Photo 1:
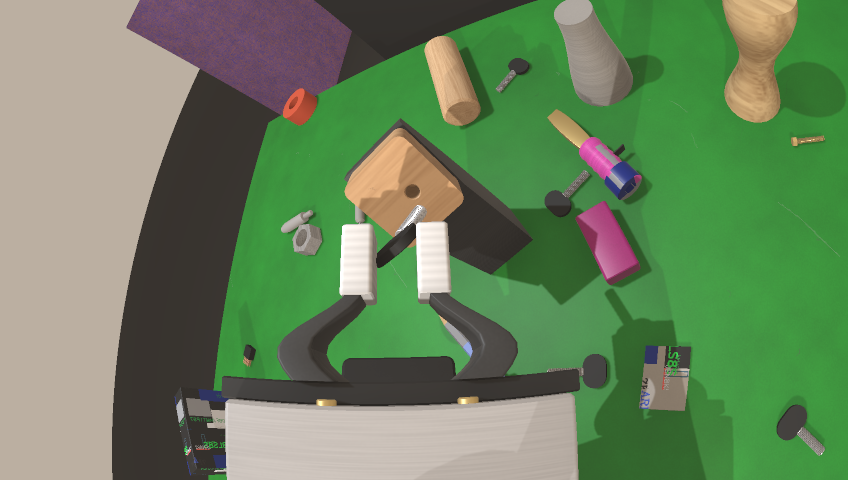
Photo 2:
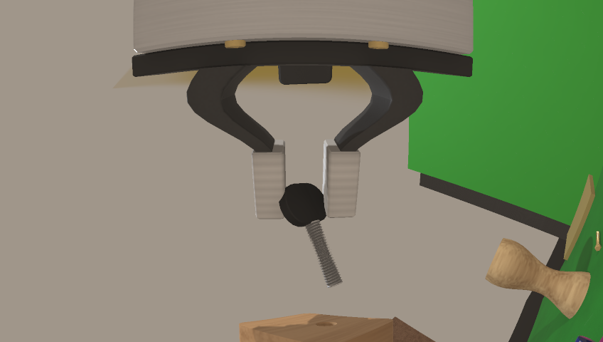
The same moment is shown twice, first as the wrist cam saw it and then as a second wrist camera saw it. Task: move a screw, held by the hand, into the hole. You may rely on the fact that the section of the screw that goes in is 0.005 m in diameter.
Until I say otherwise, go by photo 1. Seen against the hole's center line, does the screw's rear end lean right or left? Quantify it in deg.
19 degrees left
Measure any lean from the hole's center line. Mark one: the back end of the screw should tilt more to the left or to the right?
right
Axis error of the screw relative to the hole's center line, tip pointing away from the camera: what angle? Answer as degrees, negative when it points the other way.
-1
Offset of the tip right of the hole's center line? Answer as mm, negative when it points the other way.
3
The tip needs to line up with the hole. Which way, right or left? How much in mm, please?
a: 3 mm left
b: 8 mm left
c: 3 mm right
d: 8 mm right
a
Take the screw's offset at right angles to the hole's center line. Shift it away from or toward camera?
Toward
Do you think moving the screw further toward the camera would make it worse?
No
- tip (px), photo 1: [420, 211]
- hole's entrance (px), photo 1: [412, 192]
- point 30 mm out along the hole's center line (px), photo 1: [413, 226]
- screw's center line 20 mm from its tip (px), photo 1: [401, 237]
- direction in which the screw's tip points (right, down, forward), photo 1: [0.28, -0.47, 0.84]
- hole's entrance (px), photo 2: [326, 323]
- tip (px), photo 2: [335, 284]
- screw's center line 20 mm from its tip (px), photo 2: [311, 221]
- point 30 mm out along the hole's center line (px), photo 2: [323, 226]
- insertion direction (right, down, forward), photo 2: [0.02, 0.94, -0.34]
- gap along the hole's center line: 12 mm
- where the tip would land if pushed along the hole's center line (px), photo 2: [336, 325]
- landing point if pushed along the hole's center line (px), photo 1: [419, 198]
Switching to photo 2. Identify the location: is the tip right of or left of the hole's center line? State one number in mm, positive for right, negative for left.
3
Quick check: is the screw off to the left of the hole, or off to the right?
It's off to the right.
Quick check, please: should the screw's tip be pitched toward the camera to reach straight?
Yes
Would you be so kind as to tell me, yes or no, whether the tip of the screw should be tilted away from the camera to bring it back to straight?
No
